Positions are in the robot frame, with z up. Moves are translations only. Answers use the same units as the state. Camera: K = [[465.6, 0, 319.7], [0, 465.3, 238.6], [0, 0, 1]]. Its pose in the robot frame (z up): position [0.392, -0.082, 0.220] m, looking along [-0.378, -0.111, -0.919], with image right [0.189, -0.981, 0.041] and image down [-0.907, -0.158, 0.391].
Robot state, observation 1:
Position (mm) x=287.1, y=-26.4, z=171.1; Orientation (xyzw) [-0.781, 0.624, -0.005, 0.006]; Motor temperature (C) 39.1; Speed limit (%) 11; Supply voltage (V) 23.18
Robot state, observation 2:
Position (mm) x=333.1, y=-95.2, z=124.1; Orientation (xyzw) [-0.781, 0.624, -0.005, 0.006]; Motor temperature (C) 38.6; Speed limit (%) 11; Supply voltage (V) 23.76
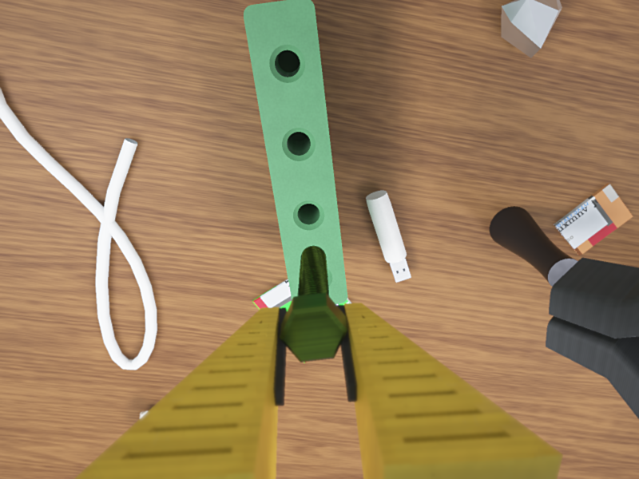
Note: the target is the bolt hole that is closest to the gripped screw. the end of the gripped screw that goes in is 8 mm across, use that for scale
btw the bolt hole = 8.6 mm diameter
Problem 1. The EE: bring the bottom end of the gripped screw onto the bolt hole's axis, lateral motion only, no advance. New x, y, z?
x=333.0, y=-94.5, z=124.1
